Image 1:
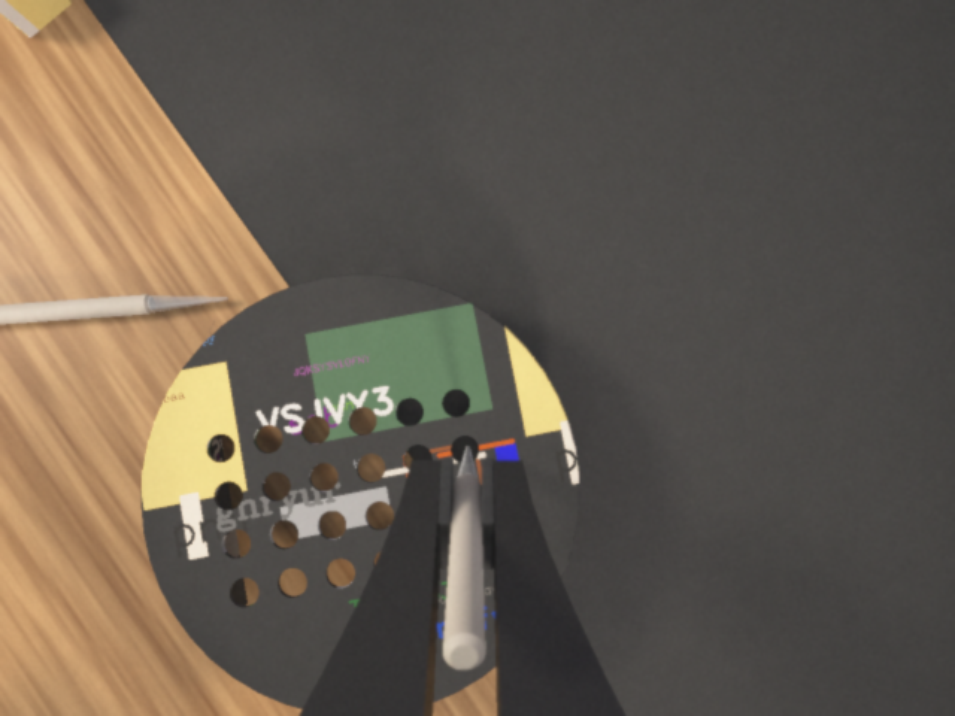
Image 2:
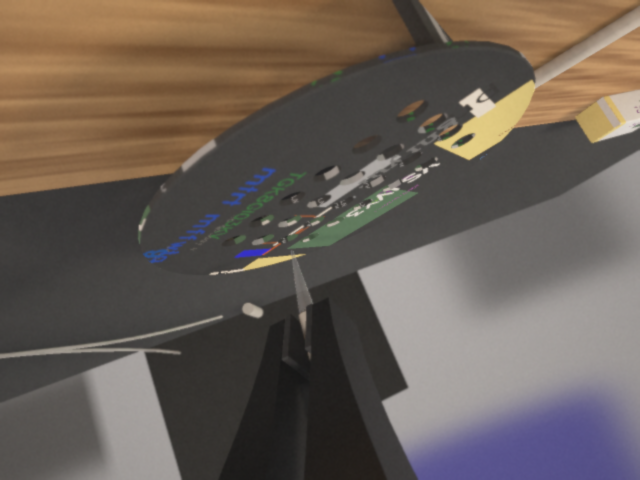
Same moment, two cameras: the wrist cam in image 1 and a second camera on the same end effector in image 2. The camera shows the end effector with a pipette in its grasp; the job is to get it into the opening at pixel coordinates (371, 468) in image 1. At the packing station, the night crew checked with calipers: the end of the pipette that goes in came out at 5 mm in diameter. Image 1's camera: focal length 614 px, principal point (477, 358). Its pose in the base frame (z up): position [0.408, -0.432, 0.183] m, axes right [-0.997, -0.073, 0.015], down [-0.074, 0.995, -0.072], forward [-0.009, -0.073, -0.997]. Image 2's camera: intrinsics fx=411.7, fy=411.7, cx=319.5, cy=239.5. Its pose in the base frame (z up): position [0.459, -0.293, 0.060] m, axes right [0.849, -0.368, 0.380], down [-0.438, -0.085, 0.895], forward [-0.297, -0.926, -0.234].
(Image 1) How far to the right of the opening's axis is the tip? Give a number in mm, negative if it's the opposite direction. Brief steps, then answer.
Tip at (468, 447), opening at (371, 468)
Gap along the axis ≈ 4.3 mm
Pushed straight in, it lands at (468, 446)
Its miss has a component of 96.9 px to the right
Scale that way ≈ 3.85 px/mm
Offset = 96.9 / 3.85 = 25.2 mm
Final answer: +25.2
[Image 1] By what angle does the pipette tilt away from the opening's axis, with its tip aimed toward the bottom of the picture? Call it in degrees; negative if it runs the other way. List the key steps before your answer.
Tip at (468, 447)
50 mm back along its center line: (466, 550)
If it were straight, that would be at (467, 469)
The difference has a component of 83.1 px toward the bottom of the picture
At about 5.86 px/mm, that's 83.1 / 5.86 = 14.2 mm
Its back end leans asin(14.2 / 50) = 16° that way, so its tip points toward the top of the picture
Final answer: -16
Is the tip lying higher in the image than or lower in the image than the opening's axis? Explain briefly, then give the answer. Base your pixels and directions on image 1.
Tip at (468, 447), opening at (371, 468)
Gap along the axis ≈ 4.3 mm
Pushed straight in, it lands at (468, 446)
Its miss has a component of 21.6 px toward the top of the picture
Scale that way ≈ 3.88 px/mm
Offset = 21.6 / 3.88 = 5.6 mm
Final answer: higher
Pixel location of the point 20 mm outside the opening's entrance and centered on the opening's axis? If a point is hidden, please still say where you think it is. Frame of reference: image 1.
(357, 477)
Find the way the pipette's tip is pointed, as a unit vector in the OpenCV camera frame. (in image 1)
[-0.01, -0.21, 0.98]
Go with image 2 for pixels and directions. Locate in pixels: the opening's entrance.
(342, 202)
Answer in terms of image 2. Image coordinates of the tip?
(292, 251)
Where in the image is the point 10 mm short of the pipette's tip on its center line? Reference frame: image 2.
(298, 277)
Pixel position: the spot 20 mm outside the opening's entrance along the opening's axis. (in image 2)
(369, 261)
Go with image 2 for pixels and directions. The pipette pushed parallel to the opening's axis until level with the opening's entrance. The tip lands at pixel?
(287, 239)
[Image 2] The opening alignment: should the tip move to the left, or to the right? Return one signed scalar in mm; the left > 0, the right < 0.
-21.3
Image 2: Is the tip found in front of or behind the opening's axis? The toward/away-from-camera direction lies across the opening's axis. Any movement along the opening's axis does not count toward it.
behind
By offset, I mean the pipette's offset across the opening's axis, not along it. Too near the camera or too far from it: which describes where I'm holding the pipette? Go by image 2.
Too far from it.
